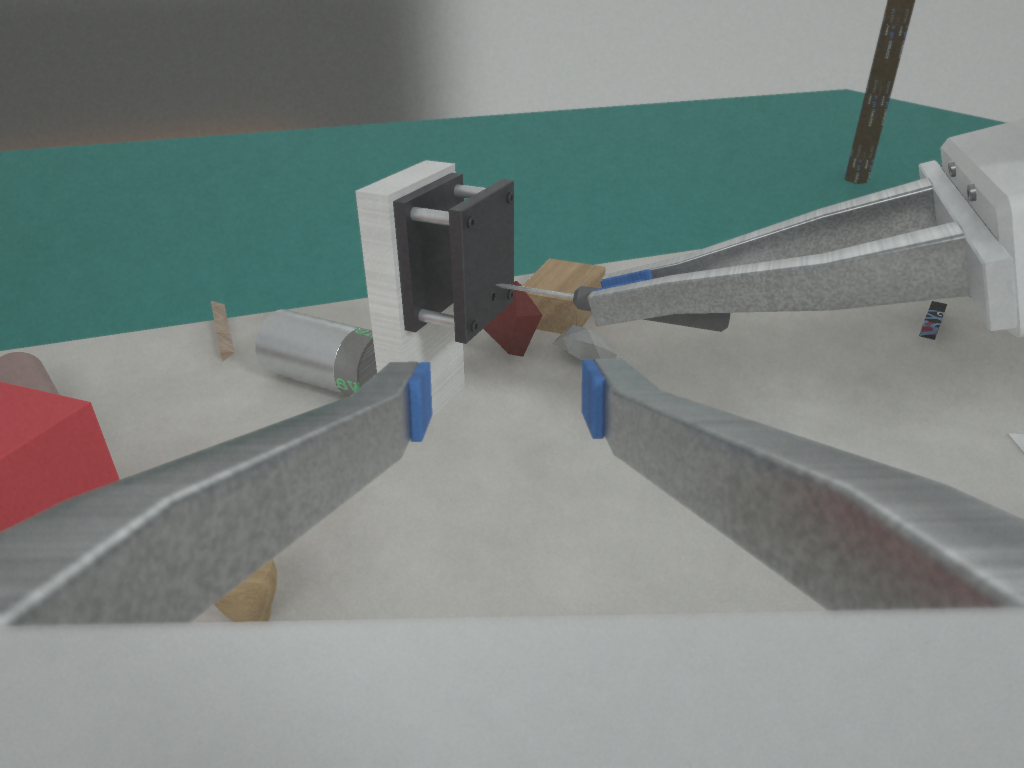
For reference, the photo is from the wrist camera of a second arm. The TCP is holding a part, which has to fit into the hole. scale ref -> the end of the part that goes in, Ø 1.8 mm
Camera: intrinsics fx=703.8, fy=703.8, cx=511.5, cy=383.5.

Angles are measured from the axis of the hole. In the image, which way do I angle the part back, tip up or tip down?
Tip up

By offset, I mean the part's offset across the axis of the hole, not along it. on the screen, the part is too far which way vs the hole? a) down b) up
b

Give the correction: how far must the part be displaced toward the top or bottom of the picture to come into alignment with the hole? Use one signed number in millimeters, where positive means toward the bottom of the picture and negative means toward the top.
+5 mm

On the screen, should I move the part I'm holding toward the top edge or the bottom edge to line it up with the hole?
bottom

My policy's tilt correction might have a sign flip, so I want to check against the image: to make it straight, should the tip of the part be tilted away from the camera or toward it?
The tip should be tilted away from the camera.

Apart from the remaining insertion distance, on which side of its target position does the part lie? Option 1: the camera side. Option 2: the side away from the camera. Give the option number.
1
